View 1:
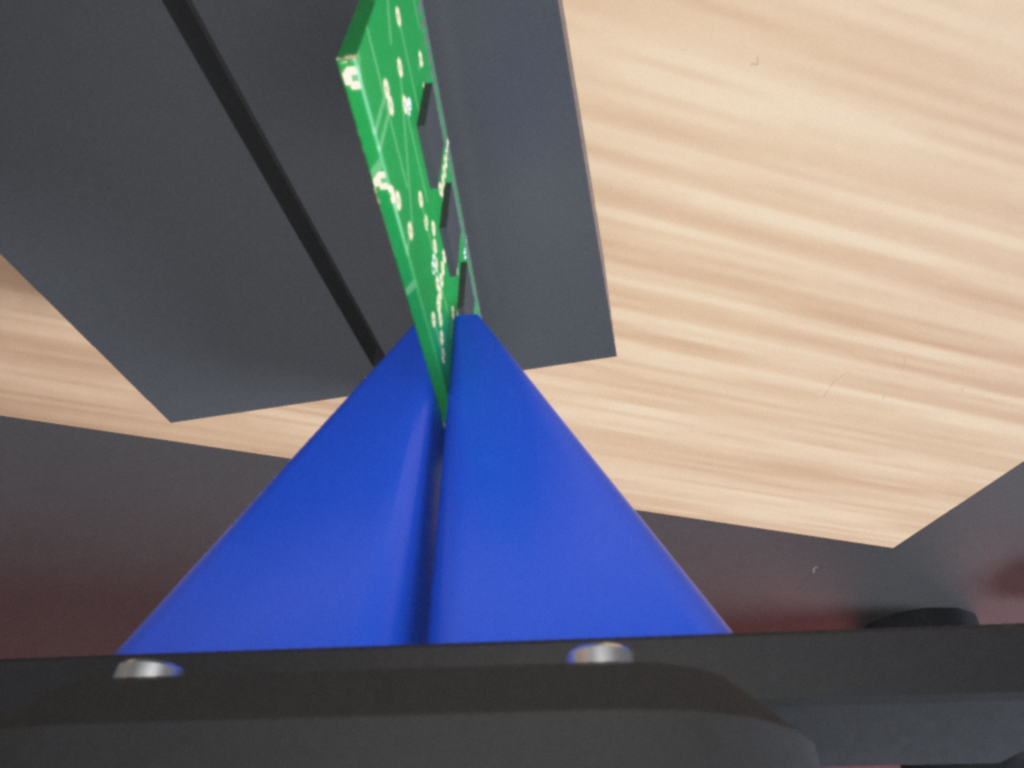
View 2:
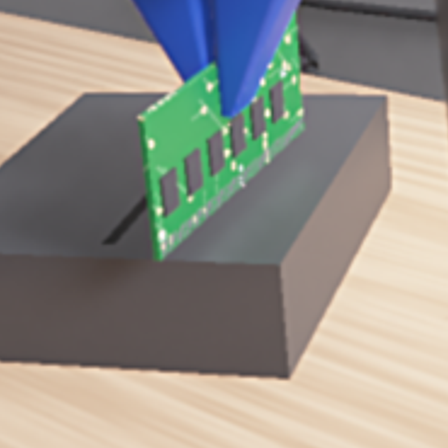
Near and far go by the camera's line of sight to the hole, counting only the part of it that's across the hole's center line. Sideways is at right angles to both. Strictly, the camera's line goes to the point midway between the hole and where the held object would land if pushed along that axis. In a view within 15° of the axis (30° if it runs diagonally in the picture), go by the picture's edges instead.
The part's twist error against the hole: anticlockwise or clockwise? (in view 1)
The twist error is clockwise.
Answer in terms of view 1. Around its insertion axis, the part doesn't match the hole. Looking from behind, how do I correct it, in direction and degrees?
Counter-clockwise by 7°
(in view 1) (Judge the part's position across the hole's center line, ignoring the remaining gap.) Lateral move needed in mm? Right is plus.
-34 mm
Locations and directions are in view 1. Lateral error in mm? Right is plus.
34 mm
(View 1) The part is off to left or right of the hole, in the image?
Right
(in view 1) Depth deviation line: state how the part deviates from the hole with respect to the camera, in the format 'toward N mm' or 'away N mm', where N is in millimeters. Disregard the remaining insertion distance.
away 2 mm
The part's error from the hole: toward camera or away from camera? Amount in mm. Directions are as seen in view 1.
Away from camera, 2 mm.
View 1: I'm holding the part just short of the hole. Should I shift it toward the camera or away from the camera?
I should shift it toward the camera.
